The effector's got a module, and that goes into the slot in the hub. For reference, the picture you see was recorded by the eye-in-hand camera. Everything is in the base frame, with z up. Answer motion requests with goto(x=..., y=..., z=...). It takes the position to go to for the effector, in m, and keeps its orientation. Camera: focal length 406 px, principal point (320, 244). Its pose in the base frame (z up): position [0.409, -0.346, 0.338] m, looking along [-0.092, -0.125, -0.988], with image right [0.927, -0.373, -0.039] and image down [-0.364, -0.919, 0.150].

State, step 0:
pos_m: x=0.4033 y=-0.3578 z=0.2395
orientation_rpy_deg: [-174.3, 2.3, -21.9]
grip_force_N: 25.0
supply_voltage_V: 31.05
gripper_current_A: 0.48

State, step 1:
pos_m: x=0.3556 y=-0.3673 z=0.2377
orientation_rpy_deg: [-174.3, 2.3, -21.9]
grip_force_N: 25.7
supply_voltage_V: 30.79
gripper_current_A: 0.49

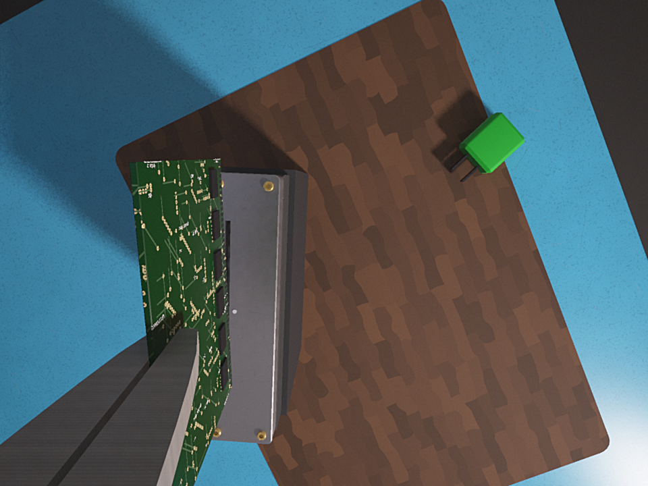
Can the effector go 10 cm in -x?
goto(x=0.2556, y=-0.3673, z=0.2377)

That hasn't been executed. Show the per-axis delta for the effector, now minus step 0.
x=-0.0477 y=-0.0095 z=-0.0018

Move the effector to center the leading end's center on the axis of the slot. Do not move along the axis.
goto(x=0.3338, y=-0.3882, z=0.2377)
